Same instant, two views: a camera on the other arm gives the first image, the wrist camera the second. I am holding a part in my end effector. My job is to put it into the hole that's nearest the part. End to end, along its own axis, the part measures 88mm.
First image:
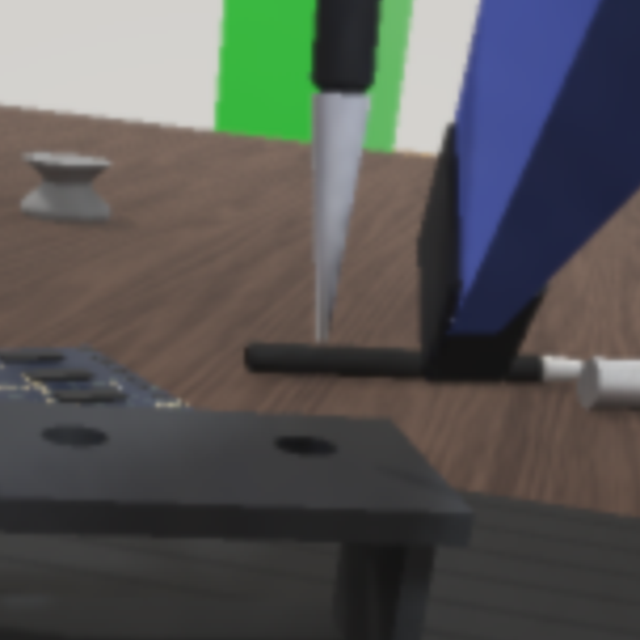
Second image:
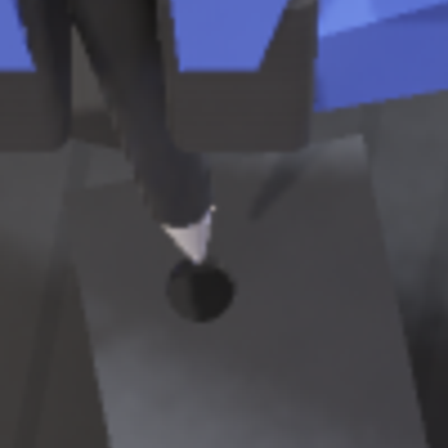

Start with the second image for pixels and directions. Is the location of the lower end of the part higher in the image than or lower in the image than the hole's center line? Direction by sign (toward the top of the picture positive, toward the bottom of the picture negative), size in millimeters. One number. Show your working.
Bottom at x=198, y=255, hole at x=200, y=288
Gap along the axis ≈ 11.2 mm
Pushed straight in, it lands at x=201, y=284
Its miss has a component of 4.3 px toward the top of the picture
Scale that way ≈ 9.65 px/mm
Offset = 4.3 / 9.65 = 0.4 mm
Answer: +0.4

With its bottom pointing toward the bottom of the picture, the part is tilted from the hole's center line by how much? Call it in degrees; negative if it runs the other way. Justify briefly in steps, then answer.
Bottom at x=198, y=255
50 mm back along its center line: x=151, y=105
If it were straight, that would be at x=179, y=80
The difference has a component of 24.5 px toward the bottom of the picture
At about 13.13 px/mm, that's 24.5 / 13.13 = 1.9 mm
Its back end leans asin(1.9 / 50) = 2° that way, so its bottom points toward the top of the picture
Answer: -2
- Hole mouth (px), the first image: x=305, y=445
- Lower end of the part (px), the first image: x=322, y=340
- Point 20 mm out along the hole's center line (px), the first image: x=328, y=250
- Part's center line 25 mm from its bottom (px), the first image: x=343, y=72
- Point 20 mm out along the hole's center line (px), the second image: x=194, y=235
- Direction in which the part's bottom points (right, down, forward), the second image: [0.04, 0.06, 1.00]
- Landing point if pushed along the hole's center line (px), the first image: x=309, y=446
